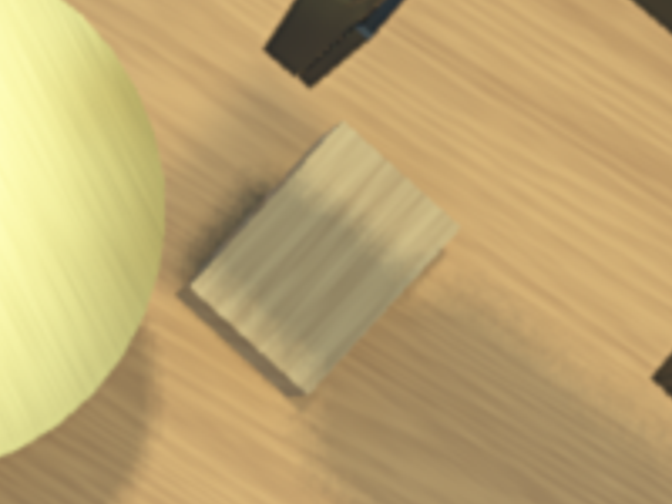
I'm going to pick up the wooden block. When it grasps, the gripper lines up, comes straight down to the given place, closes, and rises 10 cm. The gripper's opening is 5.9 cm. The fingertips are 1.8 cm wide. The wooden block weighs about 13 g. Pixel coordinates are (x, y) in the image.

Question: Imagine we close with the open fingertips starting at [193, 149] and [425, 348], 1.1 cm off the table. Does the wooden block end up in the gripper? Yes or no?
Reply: Yes
